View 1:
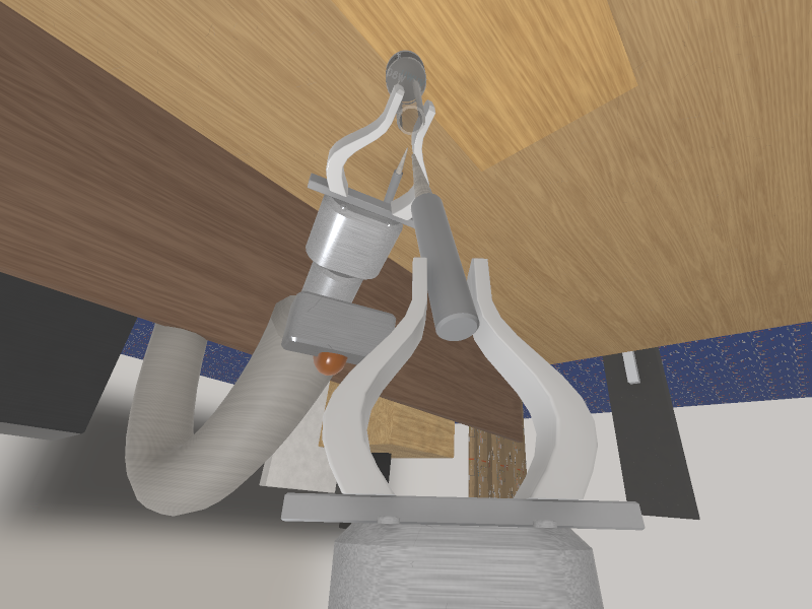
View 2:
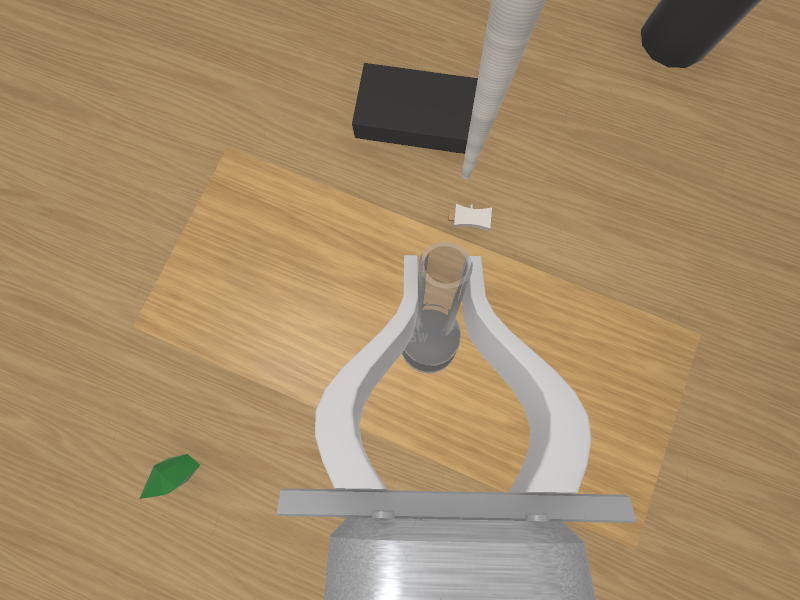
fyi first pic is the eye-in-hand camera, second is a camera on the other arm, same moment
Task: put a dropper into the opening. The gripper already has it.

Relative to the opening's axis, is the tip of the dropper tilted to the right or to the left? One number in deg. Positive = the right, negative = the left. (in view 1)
-4

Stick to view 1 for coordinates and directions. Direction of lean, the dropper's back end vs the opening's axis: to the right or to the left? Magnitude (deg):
right, 4 degrees

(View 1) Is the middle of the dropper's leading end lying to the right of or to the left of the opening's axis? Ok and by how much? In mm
left, 1 mm

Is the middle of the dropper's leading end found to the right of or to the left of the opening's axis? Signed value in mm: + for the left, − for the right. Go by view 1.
1

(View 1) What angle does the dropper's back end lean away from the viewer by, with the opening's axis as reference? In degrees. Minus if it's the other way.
1

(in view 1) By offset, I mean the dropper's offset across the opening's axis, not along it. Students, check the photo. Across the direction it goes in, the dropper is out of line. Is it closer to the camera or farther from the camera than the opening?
Farther

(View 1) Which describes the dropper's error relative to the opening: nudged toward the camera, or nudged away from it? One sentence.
It's nudged away from the camera.
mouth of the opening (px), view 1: (411, 120)
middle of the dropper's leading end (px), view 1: (413, 155)
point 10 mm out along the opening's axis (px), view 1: (412, 127)
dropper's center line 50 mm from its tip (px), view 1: (427, 211)
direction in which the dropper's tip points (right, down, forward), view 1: [-0.11, -0.74, 0.66]
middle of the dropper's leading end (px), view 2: (465, 176)
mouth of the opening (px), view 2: (445, 264)
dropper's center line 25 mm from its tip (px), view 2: (501, 54)
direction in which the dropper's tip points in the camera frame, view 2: [-0.06, 0.44, 0.90]
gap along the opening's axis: 40 mm
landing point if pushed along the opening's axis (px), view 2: (445, 268)
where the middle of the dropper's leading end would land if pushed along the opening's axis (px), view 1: (409, 122)
